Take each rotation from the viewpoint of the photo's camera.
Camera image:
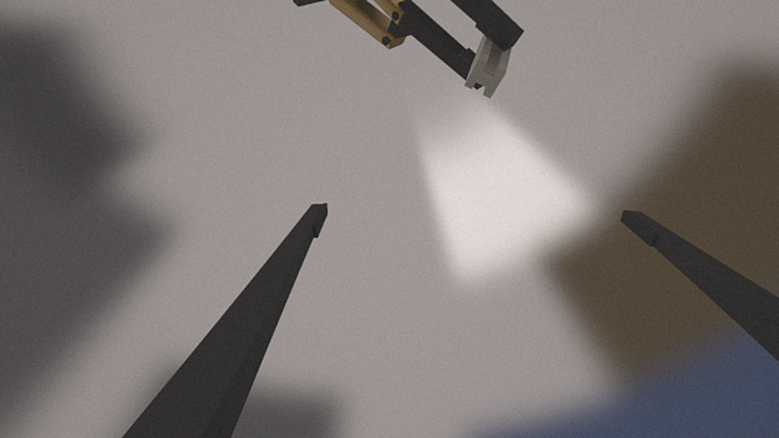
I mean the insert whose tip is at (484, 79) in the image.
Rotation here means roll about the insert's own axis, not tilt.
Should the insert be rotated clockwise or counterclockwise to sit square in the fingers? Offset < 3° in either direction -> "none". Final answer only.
Clockwise
